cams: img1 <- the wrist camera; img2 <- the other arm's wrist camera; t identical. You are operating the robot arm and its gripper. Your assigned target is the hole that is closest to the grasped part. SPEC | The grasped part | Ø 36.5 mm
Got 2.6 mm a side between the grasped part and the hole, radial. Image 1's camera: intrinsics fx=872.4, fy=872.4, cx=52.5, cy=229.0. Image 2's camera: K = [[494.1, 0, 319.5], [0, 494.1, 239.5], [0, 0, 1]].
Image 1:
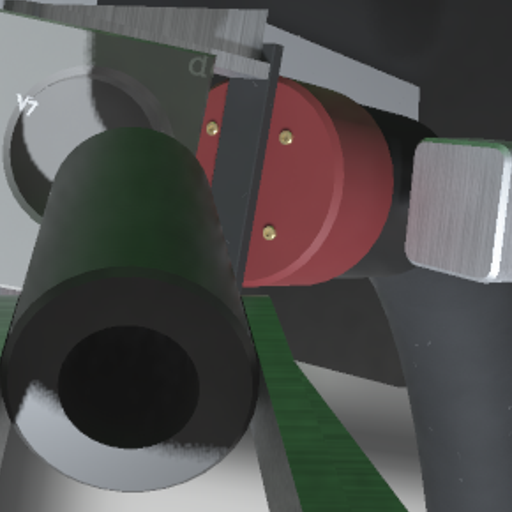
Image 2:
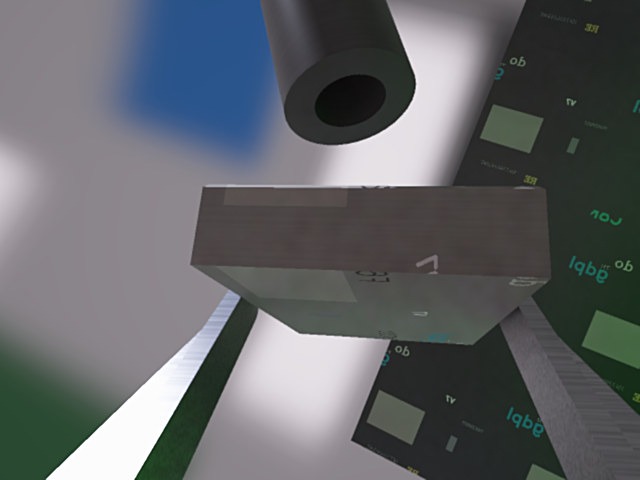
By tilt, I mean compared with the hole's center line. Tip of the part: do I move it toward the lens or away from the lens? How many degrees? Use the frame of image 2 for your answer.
Away from the lens, 9°

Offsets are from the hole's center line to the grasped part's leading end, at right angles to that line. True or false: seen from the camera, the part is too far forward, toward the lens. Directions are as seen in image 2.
True

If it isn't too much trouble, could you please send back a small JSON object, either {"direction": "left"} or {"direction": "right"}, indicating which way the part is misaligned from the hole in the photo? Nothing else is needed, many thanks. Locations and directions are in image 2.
{"direction": "left"}

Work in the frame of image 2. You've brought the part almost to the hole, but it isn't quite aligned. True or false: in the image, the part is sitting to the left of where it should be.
True

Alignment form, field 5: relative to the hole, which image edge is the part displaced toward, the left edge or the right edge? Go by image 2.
Left edge

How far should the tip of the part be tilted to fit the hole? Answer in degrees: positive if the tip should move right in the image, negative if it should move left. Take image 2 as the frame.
-16°
